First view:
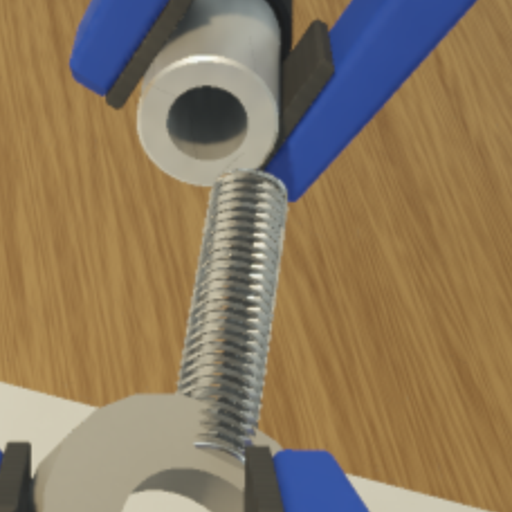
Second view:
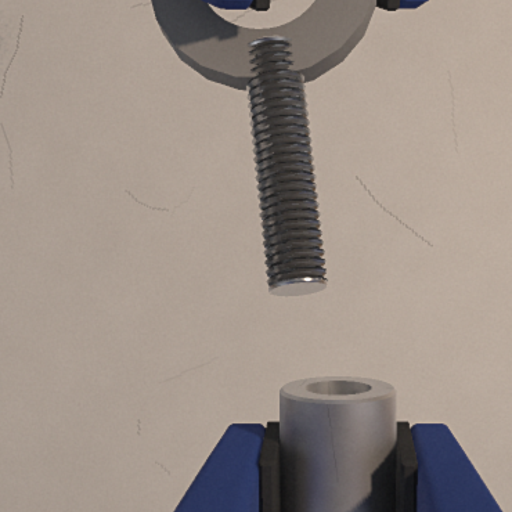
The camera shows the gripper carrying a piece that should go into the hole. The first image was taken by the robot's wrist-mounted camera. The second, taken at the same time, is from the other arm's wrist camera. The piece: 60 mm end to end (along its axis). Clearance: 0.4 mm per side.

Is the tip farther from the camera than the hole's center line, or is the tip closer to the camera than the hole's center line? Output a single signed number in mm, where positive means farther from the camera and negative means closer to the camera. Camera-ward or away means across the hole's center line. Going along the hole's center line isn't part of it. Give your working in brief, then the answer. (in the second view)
The second view: tip at x=298, y=289, hole at x=338, y=387
The first view: tip at x=250, y=193, hole at x=207, y=123
Let g be the gap along the axis, d the offset away from the second view's camera, and s the offset to the right in the second view
s ≈ -5.1 mm
In the second view it looks 12.4 mm out along the axis: 0.98 g + 0.21 d = 12.4
In the first view it looks 6.5 mm out along the axis: 0.41 g + 0.82 d - 0.41 s = 6.5
Solving: g = 12.9 mm, d = -1.1 mm
Final answer: -1.1
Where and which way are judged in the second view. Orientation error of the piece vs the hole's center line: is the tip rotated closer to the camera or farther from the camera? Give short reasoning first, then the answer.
If it were straight, the piece would be seen about 83° from end-on
It's seen about 103° from end-on
Its rear end leans 103 - 83 = 20° farther from the camera, so its tip points closer to the camera
Final answer: Closer
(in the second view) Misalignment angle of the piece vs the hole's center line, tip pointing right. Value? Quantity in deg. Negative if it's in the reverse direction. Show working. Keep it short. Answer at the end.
Tip at x=298, y=289
30 mm back along its center line: x=274, y=73
If it were straight, that would be at x=297, y=50
The difference has a component of 25.7 px left
At about 7.74 px/mm, that's 25.7 / 7.74 = 3.3 mm
Its rear end leans asin(3.3 / 30) = 6° that way, so its tip points right
Final answer: 6
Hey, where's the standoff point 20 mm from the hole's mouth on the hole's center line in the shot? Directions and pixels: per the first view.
x=198, y=207
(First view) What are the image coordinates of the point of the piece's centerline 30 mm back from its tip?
x=212, y=437
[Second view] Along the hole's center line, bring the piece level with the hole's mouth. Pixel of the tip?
x=298, y=389
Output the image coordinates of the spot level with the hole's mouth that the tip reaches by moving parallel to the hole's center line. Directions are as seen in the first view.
x=252, y=140
